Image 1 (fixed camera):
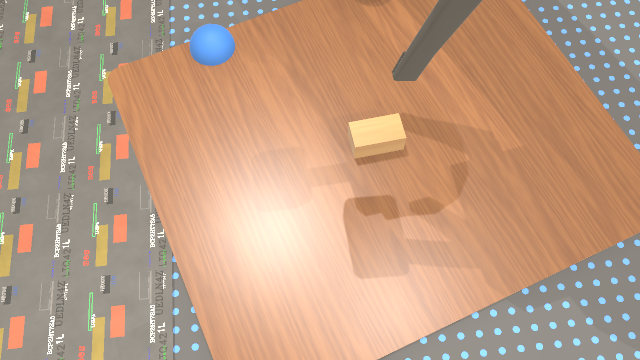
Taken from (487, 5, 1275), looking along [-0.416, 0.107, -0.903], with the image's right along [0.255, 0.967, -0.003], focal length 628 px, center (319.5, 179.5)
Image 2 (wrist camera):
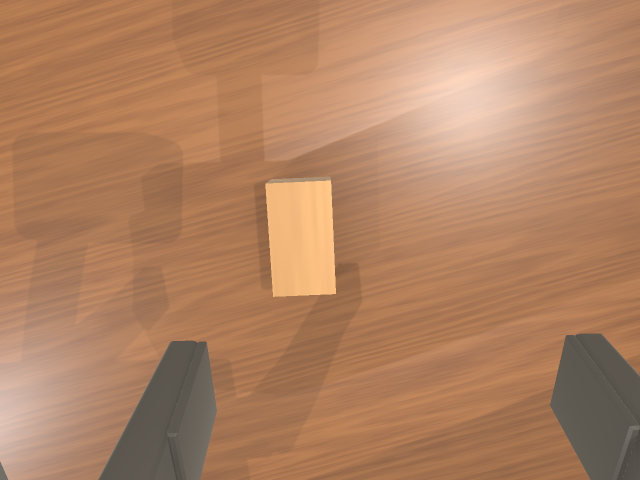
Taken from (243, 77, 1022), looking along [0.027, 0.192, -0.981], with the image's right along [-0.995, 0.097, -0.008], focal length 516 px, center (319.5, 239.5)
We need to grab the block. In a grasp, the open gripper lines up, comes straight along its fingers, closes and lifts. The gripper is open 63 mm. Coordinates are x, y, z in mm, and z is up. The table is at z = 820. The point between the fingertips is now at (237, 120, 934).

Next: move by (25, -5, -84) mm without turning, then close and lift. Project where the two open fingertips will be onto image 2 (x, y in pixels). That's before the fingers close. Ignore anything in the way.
(190, 257) and (373, 254)

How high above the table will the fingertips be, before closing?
30 mm

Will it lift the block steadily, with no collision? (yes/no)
no
